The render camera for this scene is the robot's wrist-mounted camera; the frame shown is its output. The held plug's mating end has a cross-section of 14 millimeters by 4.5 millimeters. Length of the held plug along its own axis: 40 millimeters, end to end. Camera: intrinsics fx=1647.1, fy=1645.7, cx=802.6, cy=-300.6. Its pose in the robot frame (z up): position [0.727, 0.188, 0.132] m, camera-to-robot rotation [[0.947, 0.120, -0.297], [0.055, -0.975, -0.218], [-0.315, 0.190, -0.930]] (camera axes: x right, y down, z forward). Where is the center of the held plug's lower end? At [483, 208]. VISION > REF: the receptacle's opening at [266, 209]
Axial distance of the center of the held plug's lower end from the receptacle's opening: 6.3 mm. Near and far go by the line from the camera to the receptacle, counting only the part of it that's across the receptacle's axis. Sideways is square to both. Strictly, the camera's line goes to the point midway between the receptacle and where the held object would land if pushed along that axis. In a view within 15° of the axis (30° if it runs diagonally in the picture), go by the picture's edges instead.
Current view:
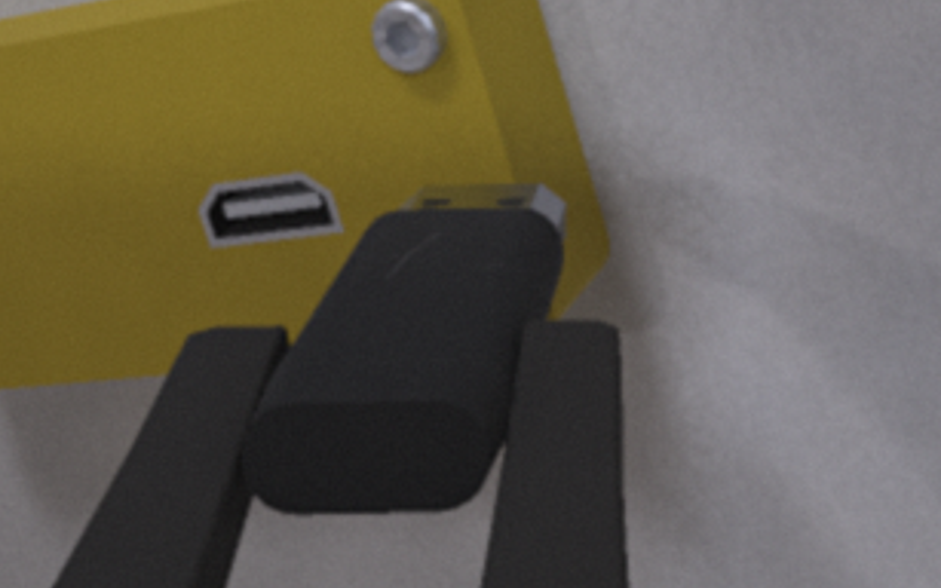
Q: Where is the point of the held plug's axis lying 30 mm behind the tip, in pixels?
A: [402, 380]
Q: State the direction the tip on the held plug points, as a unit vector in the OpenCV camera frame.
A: [-0.01, -0.08, 1.00]
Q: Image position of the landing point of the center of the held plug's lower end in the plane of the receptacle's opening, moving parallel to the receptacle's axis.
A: [518, 175]
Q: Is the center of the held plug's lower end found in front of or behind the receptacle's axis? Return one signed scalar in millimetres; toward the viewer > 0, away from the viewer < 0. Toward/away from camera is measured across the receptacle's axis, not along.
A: 25
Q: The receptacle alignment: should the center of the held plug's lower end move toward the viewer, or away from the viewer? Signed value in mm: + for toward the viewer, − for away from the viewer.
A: -25
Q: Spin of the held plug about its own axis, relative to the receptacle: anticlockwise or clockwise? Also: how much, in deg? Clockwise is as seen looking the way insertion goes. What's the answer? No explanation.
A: clockwise, 14°
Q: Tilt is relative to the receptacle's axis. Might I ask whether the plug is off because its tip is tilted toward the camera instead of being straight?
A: No
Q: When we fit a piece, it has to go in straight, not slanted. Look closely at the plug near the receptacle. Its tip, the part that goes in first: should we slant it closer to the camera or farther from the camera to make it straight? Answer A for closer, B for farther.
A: A
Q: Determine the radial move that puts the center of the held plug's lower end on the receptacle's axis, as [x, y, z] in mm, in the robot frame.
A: [-26.5, -9.5, 0.0]
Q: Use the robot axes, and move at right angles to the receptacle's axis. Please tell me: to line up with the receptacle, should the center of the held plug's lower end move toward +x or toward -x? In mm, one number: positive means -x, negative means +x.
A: 27
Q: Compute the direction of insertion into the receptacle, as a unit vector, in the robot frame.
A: [0.00, 0.00, -1.00]
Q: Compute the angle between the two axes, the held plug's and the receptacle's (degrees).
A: 20°
